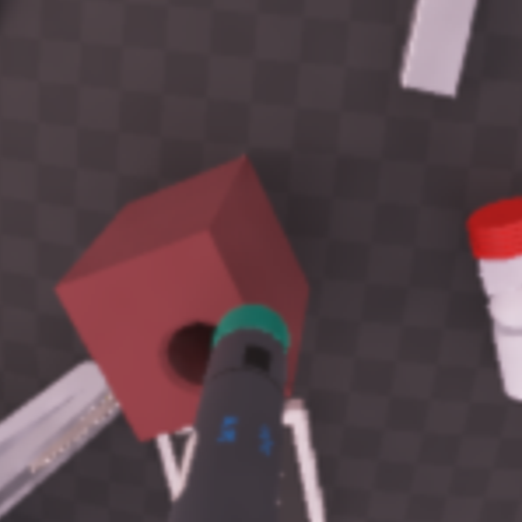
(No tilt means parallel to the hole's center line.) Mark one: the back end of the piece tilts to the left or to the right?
right
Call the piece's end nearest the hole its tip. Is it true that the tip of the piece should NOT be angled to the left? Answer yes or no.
yes
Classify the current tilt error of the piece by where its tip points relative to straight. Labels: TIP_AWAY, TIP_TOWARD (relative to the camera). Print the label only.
TIP_AWAY
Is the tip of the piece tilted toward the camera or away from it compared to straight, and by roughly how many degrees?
Away from the camera, 4°
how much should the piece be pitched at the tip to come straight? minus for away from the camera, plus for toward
+4°
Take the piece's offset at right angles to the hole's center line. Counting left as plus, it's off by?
-9 mm
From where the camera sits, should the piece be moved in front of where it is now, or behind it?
behind
